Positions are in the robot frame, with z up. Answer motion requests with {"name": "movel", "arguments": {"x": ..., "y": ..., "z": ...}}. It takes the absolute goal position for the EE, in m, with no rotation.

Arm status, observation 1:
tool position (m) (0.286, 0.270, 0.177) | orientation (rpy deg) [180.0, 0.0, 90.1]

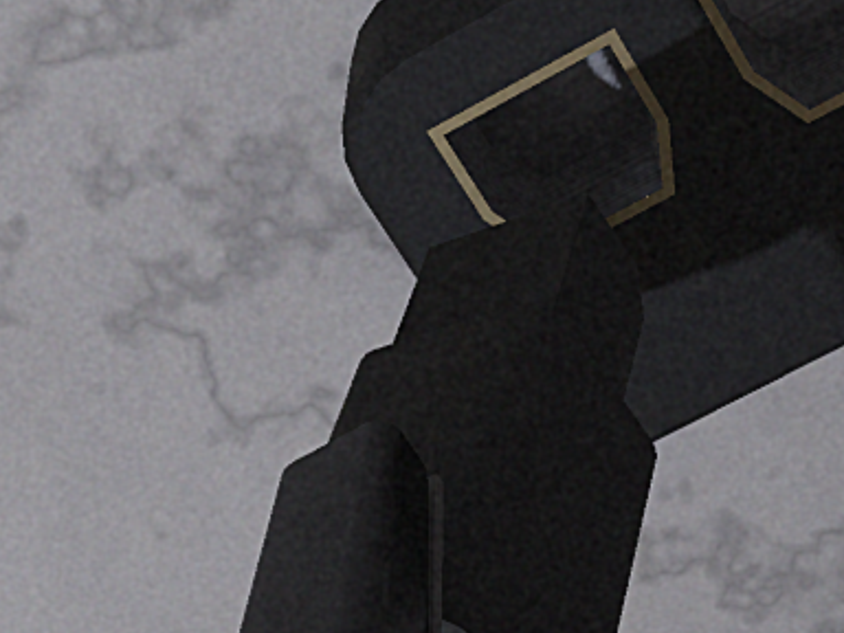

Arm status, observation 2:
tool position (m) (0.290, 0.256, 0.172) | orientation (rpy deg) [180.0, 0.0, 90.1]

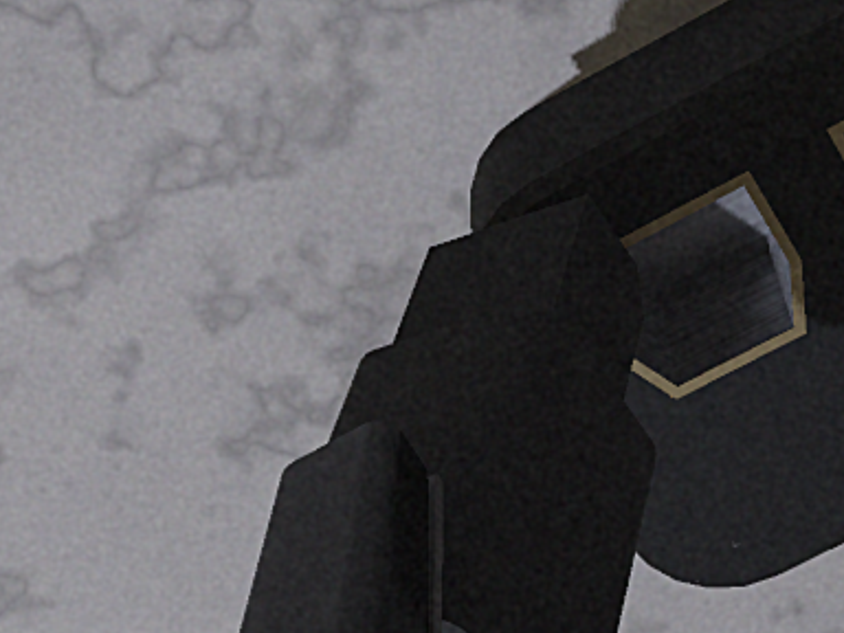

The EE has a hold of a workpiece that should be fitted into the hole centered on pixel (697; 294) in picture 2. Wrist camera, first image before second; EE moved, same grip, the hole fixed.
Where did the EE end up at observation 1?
(0.286, 0.270, 0.177)
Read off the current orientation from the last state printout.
[180.0, 0.0, 90.1]
